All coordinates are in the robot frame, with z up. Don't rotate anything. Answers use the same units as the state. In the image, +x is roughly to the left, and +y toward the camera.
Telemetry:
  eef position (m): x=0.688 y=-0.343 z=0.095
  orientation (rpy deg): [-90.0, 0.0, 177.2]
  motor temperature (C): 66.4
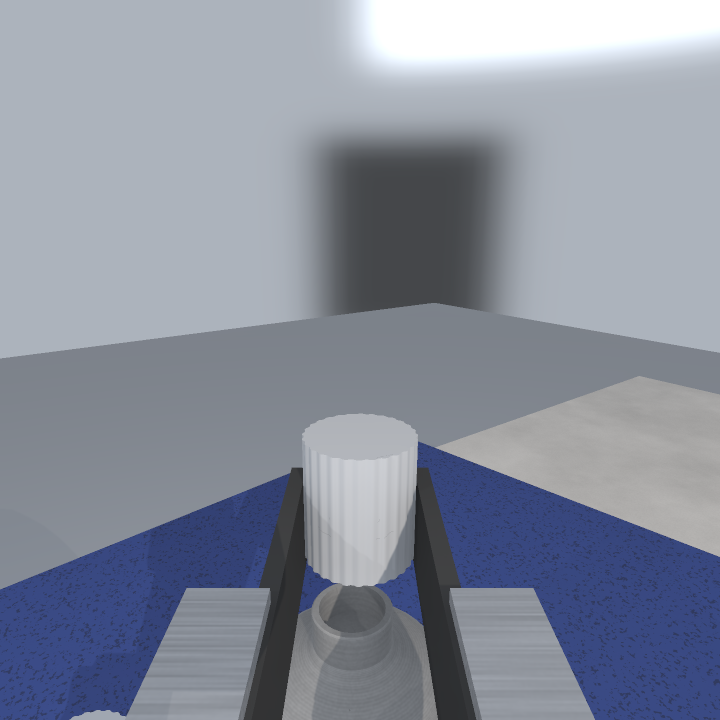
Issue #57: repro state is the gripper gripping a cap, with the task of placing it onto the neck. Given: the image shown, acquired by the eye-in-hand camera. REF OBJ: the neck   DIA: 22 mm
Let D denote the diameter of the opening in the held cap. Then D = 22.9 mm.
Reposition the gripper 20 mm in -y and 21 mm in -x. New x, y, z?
x=0.667 y=-0.363 z=0.095
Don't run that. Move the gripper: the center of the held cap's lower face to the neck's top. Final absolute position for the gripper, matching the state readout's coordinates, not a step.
x=0.690 y=-0.345 z=0.076
